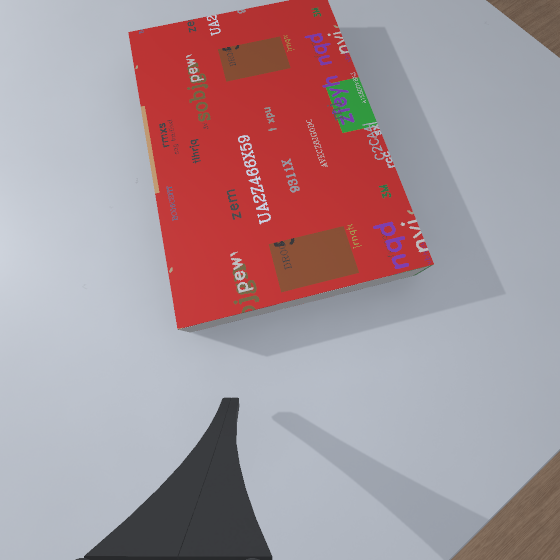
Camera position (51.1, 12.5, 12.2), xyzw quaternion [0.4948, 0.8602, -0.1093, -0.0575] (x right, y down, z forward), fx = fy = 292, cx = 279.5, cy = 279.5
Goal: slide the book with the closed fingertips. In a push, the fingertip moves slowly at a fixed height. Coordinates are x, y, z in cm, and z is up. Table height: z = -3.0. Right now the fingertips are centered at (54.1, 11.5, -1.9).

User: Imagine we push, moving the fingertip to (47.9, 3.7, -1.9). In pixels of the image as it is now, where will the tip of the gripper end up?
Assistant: (169, 212)

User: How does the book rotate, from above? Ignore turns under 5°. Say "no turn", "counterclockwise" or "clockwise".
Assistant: clockwise

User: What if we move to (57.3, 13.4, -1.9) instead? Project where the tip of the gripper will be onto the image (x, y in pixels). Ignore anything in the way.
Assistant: (228, 495)

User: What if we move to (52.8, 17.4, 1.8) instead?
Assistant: (394, 484)
